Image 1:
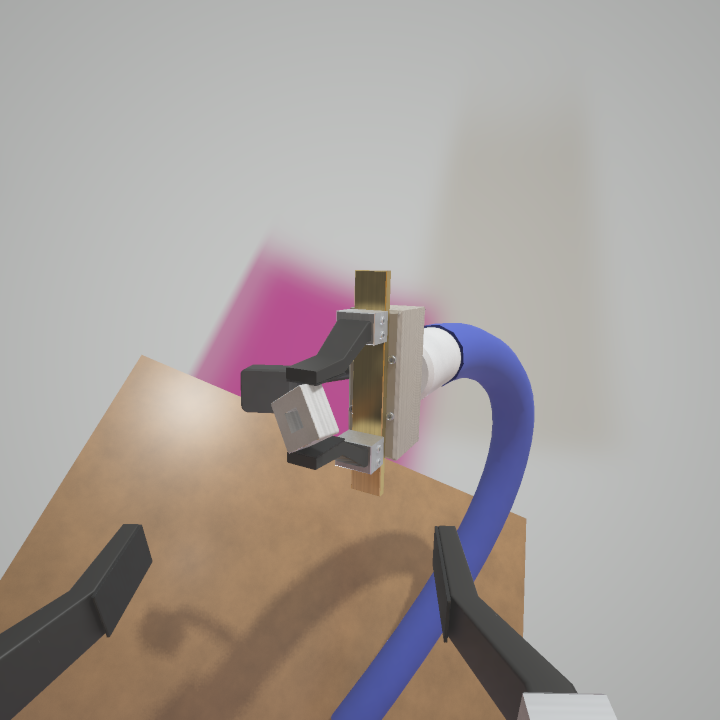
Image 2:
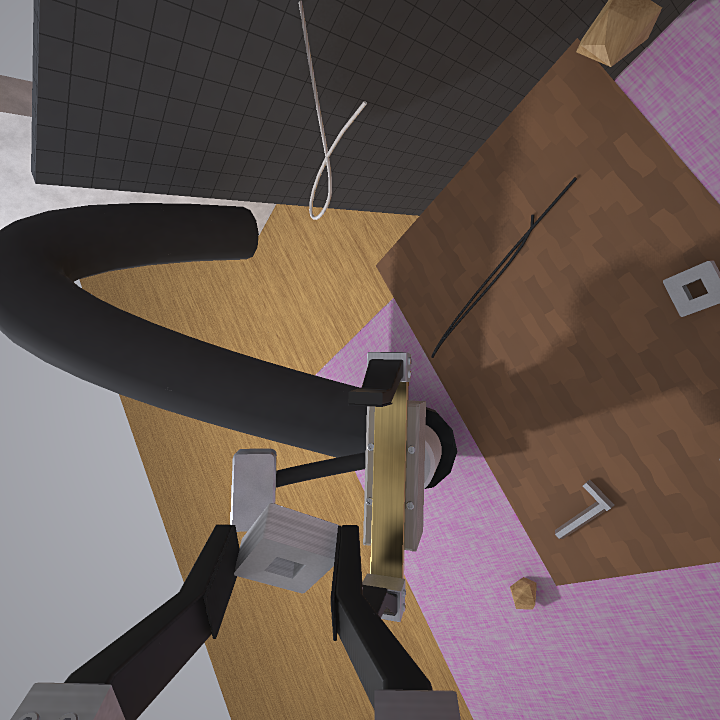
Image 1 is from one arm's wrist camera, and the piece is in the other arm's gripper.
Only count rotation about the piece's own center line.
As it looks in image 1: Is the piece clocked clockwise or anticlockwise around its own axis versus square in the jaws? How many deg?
32° anticlockwise
